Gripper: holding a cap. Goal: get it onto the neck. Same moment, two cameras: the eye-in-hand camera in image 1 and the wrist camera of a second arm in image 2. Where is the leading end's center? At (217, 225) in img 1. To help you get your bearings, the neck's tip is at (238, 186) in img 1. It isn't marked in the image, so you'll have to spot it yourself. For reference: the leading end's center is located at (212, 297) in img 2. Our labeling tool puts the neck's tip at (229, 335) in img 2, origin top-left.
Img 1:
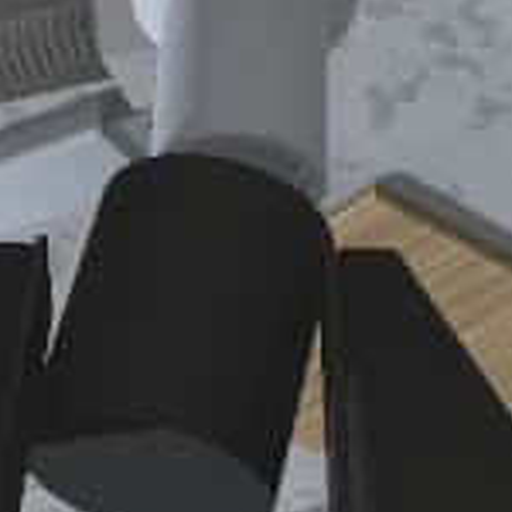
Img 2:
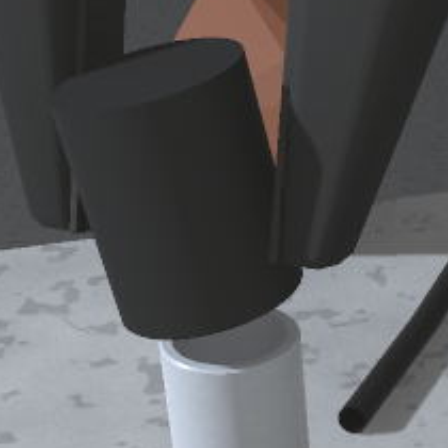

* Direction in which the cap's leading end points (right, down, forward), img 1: [0.22, -0.75, 0.62]
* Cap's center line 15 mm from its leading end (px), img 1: (169, 397)

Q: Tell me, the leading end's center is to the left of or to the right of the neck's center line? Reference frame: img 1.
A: Left

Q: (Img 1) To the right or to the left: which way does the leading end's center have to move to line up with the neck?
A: Right

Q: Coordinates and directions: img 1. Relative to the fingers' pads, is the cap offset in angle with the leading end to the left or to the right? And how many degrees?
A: 12° right
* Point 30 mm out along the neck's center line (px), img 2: (196, 24)

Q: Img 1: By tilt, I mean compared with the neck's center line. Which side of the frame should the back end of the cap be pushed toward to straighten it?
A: Right

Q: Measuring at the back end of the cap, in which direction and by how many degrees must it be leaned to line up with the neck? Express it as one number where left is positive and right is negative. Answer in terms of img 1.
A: -11°

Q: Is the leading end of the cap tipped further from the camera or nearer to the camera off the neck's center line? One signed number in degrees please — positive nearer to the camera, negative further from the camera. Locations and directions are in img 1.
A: 1
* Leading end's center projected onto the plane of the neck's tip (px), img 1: (219, 184)
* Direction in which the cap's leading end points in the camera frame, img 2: [0.22, 0.81, 0.54]
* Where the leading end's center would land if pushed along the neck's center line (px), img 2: (216, 332)
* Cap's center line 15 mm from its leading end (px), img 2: (167, 146)
